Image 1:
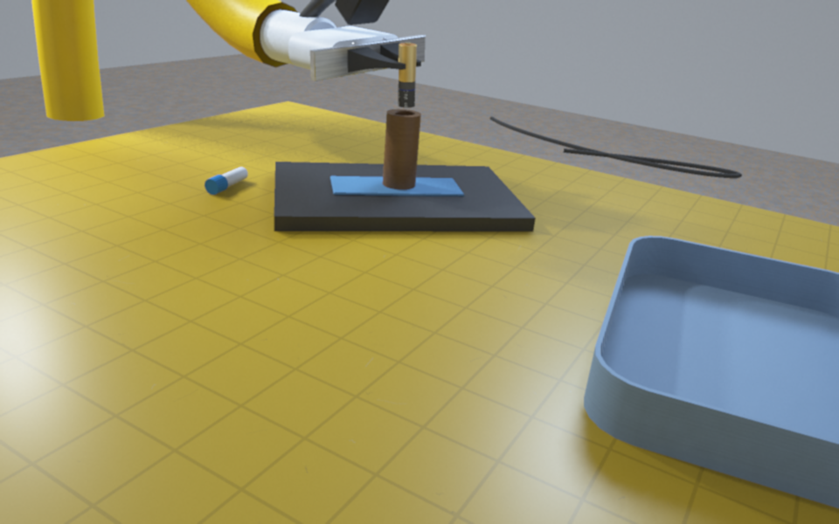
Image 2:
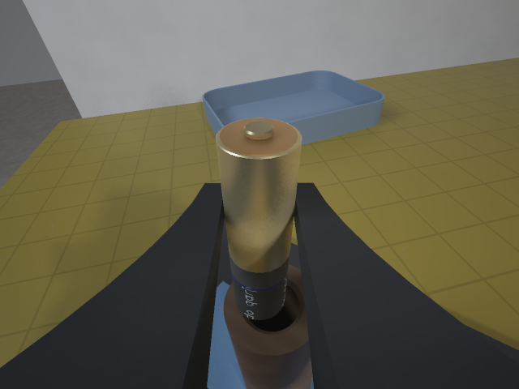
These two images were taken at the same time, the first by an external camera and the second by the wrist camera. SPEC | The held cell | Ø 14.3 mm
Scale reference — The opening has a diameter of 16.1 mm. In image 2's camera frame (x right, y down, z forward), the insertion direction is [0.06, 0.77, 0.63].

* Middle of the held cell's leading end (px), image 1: (406, 106)
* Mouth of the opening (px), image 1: (403, 112)
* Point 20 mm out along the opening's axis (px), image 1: (405, 88)
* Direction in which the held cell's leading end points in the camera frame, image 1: [-0.03, 0.89, 0.46]
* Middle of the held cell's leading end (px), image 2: (259, 295)
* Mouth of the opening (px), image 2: (272, 302)
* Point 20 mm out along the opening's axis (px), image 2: (269, 260)
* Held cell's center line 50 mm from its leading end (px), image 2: (258, 134)
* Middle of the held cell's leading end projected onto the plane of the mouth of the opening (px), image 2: (261, 305)
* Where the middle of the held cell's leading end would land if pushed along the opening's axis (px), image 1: (406, 112)

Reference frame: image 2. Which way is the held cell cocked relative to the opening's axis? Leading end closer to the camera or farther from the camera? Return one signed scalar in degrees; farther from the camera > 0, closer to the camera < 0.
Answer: 0

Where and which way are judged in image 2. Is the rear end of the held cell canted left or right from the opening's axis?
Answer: Right

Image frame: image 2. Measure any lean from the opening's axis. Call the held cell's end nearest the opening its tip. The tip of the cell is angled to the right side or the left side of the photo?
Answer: It is angled to the left side.

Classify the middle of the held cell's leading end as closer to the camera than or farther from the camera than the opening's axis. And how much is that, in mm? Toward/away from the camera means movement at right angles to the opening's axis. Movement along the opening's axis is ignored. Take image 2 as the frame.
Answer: Closer, 1 mm
